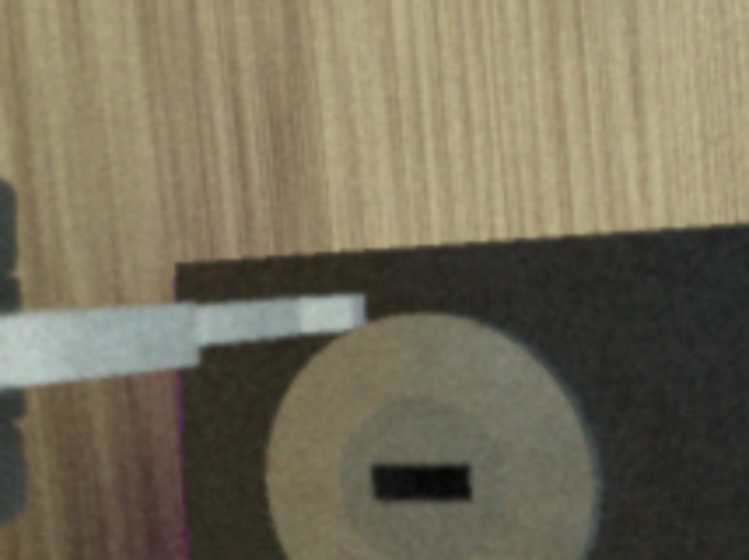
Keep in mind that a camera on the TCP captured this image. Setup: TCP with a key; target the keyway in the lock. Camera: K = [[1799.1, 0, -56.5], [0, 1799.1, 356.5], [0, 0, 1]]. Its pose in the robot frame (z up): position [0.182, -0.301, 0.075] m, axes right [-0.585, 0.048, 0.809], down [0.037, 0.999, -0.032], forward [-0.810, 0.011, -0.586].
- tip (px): (351, 310)
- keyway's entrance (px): (420, 482)
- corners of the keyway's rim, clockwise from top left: (371, 463), (470, 463), (472, 502), (372, 501)
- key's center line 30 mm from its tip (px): (104, 333)
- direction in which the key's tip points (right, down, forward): [0.66, -0.06, 0.75]
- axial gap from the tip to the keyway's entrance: 9.5 mm
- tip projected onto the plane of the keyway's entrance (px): (401, 308)
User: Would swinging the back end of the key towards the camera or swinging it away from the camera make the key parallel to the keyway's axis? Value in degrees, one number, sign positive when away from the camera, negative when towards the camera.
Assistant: -5
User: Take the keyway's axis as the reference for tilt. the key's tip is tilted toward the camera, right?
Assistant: yes
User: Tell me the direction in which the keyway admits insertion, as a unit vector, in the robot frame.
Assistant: [-1.00, 0.00, 0.00]
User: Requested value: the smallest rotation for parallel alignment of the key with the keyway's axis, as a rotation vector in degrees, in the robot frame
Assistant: [0, -5, -1]
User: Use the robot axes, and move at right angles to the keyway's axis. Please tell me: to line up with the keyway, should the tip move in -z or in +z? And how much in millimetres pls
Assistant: +z, 1.0 mm
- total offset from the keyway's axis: 13.3 mm
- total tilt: 5 deg
